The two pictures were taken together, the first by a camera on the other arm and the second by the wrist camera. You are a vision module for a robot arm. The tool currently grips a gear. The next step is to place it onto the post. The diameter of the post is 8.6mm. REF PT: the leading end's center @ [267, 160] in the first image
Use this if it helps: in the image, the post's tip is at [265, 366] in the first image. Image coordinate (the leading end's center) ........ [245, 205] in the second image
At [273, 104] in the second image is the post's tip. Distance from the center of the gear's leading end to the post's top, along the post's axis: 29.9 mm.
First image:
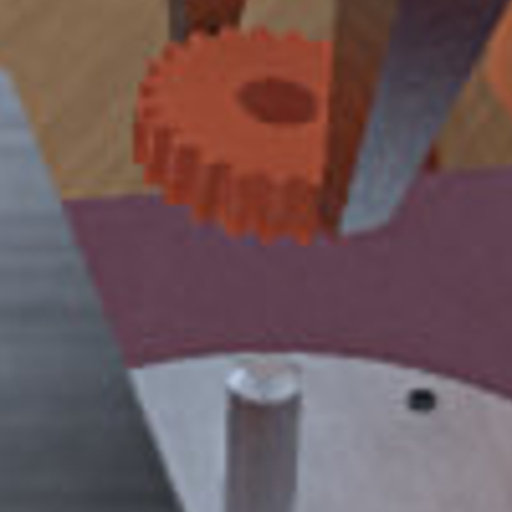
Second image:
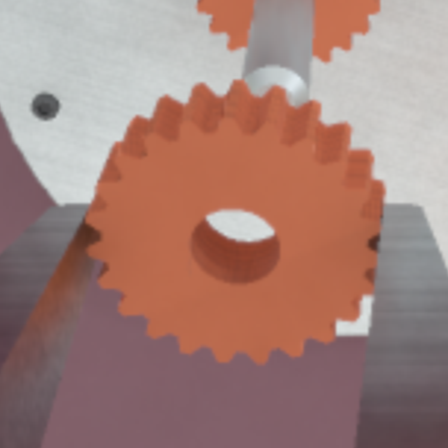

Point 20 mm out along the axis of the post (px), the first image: [272, 224]
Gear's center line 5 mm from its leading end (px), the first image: [274, 121]
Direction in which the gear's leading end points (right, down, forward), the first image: [-0.12, 0.84, 0.53]
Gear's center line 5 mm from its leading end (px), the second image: [238, 232]
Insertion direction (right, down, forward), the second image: [-0.07, -0.44, 0.90]
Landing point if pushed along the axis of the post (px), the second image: [261, 91]
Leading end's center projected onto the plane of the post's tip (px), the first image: [258, 377]

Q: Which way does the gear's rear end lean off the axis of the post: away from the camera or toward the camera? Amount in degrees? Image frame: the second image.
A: 6° away

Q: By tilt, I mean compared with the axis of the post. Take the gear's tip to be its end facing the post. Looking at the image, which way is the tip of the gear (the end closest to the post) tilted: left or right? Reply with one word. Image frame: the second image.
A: right

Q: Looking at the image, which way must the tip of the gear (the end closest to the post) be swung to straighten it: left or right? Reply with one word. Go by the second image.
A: left

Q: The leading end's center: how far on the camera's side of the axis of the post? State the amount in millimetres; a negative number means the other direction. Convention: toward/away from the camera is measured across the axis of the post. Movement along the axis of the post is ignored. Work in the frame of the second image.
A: 1

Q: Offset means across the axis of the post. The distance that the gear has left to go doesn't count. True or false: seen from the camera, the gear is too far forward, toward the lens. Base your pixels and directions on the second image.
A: True
